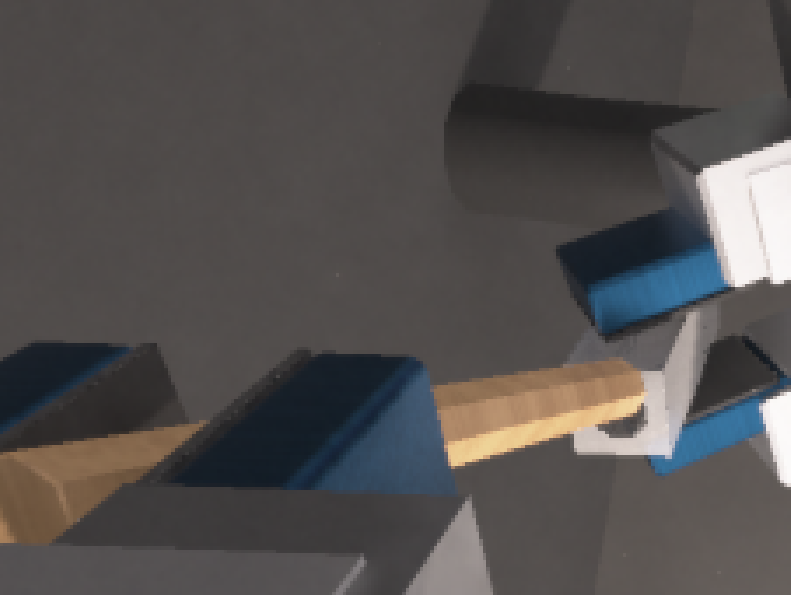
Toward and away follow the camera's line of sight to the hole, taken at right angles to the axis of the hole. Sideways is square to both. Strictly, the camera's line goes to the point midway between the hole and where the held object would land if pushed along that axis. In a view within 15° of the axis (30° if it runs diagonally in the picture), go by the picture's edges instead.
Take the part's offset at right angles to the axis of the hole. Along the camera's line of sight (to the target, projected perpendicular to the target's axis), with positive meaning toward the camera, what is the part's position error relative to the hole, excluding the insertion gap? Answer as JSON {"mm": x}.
{"mm": 5.4}
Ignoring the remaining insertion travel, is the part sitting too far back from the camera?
No.
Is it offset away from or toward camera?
Toward
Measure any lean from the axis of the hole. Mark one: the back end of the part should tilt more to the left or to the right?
right
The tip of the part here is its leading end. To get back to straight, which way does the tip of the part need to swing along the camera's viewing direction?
Toward the camera
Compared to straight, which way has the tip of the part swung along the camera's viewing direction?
Away from the camera
